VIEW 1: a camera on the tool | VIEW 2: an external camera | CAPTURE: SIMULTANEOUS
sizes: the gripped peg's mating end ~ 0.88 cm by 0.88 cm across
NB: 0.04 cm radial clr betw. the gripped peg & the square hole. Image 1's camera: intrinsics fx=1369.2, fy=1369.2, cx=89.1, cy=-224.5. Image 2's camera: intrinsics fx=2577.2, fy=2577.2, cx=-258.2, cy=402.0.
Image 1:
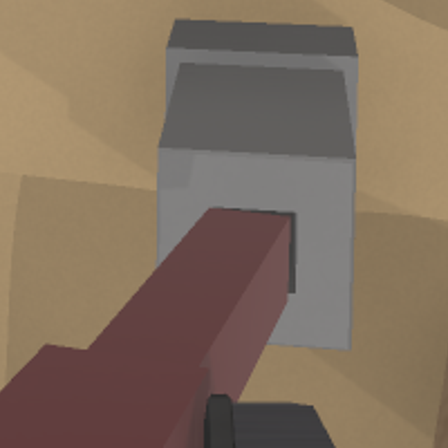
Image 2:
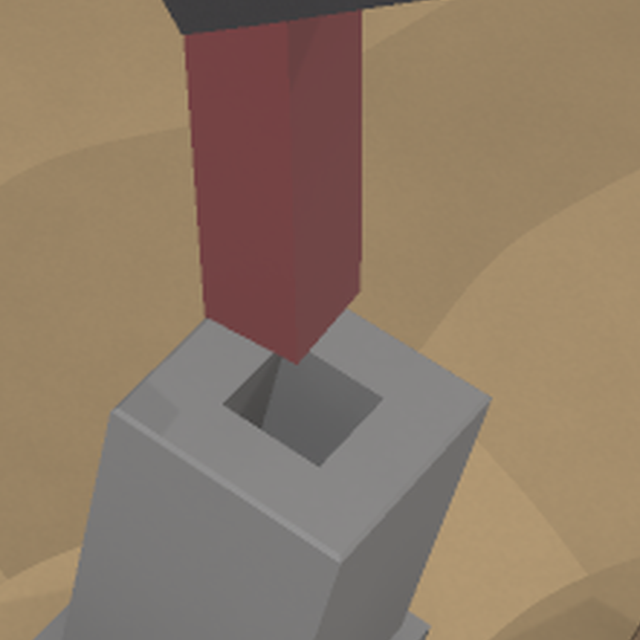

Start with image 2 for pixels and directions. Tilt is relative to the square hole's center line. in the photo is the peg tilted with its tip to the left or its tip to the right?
right

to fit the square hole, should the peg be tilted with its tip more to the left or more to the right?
left

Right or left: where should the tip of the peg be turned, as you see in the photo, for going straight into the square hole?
left

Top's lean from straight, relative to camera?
5° toward the camera.

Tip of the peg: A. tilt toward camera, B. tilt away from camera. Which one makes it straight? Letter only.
A

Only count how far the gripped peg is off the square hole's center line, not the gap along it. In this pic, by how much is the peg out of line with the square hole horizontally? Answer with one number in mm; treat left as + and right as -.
+3.7 mm

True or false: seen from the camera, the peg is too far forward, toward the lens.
False

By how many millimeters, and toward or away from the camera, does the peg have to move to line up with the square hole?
1.0 mm toward the camera.
